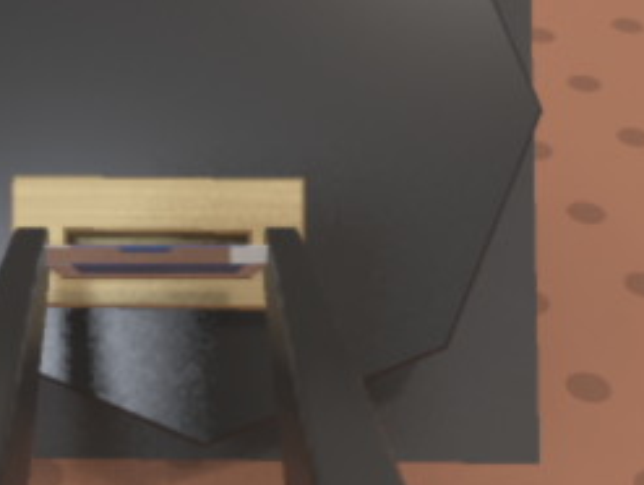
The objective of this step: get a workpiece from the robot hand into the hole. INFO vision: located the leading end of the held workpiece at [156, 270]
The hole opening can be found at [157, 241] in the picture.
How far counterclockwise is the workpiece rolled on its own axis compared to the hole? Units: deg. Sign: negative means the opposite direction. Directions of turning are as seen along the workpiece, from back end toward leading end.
0.7
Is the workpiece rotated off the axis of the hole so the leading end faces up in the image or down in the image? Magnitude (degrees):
0.0°
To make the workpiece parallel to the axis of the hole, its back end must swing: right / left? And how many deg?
0.0°
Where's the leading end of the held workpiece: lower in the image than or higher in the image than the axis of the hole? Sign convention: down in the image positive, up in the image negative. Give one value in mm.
4
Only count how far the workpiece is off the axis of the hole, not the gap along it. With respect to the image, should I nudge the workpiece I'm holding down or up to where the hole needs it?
up
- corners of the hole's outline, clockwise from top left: [66, 230], [249, 232], [249, 252], [65, 250]
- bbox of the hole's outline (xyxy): [65, 230, 249, 252]
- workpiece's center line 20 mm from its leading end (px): [156, 261]
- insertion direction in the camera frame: [0.00, 0.11, 0.99]
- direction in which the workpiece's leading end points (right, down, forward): [0.00, 0.11, 0.99]
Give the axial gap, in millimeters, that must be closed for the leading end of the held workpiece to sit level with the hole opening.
Can't tell exactly when looking along the axis: about 0 to 14 mm. A side view would help.
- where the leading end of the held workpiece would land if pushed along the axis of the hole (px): [156, 273]
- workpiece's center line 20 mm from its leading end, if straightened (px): [156, 261]
